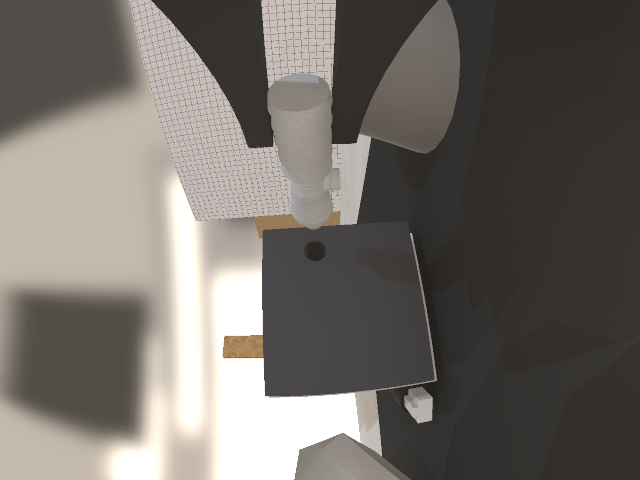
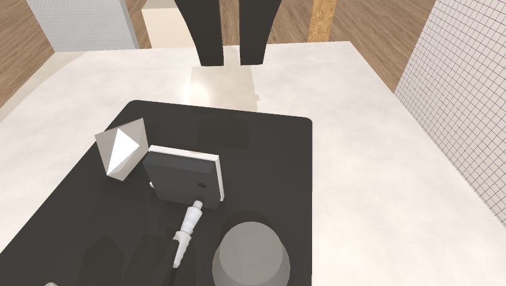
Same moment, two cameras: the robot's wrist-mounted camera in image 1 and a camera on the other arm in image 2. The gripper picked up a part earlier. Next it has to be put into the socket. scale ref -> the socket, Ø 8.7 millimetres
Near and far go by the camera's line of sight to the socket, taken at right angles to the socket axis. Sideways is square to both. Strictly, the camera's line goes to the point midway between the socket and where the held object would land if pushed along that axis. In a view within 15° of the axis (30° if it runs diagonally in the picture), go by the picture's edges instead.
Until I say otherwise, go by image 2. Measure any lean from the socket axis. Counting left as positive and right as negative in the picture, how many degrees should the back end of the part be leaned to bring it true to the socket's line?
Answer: -3°

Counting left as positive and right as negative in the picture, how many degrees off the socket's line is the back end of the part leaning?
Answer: 3°

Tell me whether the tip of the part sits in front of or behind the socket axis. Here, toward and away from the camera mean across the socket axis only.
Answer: in front

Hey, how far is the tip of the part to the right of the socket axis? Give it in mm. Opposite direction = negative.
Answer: 4

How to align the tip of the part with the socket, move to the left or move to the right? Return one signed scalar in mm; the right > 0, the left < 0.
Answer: -4

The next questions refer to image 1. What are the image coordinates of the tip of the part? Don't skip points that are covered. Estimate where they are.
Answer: [313, 219]

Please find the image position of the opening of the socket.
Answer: [315, 250]

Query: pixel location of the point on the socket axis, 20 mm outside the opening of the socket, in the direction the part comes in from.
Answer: [314, 228]

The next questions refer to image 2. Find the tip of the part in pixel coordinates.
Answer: [198, 203]

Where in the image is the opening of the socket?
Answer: [201, 185]

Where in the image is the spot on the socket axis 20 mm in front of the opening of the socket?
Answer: [194, 202]

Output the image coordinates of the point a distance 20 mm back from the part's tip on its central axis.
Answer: [190, 221]

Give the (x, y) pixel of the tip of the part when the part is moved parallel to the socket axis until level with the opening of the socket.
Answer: [205, 186]

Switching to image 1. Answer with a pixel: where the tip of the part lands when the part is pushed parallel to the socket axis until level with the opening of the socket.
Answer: [314, 242]
